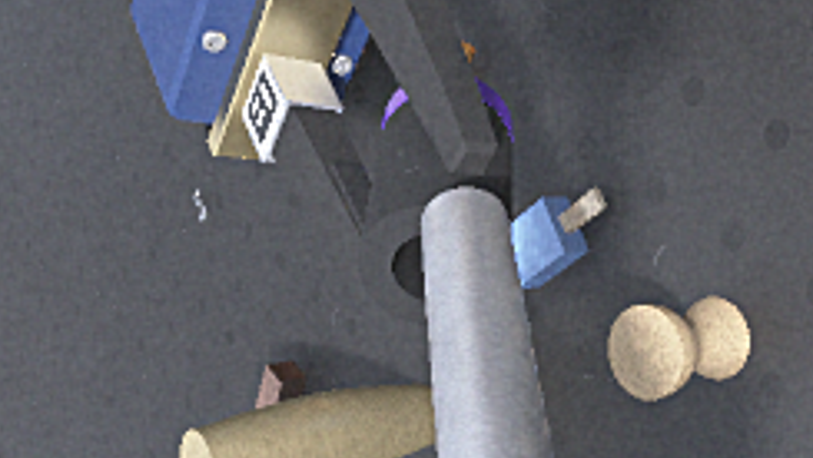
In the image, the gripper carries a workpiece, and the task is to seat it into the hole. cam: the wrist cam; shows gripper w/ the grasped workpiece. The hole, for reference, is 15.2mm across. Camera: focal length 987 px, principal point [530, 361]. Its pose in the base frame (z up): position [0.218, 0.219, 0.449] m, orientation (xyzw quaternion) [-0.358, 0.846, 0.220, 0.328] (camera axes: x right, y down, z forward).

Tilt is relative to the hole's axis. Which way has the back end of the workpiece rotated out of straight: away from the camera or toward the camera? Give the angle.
Toward the camera, 2°

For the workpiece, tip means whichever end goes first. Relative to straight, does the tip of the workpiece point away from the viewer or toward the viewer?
away

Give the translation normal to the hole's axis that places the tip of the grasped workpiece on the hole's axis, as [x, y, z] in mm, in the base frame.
[0.0, 12.1, 0.0]

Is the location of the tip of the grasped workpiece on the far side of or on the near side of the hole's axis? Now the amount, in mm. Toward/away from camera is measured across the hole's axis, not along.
Near side, 11.4 mm

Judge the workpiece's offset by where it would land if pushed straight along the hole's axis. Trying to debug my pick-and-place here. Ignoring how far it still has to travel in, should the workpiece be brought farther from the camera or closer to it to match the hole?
Farther

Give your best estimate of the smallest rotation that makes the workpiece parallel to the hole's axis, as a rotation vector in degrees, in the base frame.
[-2, 5, -3]

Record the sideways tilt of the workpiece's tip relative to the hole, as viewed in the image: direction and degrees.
Left, 6°

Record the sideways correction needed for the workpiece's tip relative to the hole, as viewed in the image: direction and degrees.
Right, 6°

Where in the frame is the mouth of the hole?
[435, 269]

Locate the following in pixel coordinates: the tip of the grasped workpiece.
[464, 222]

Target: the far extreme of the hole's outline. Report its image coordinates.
[433, 302]

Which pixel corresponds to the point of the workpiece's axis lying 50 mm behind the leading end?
[494, 444]

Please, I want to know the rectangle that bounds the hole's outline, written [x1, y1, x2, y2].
[391, 233, 479, 302]

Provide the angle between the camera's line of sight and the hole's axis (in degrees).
38 degrees

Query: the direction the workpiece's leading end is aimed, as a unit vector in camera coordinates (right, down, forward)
[-0.12, -0.67, 0.73]

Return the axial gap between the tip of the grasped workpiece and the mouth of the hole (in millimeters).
1.4 mm

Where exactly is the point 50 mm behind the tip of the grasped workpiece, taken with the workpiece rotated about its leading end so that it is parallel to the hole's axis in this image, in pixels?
[450, 451]

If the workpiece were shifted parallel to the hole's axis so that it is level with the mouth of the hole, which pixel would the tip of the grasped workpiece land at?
[464, 217]
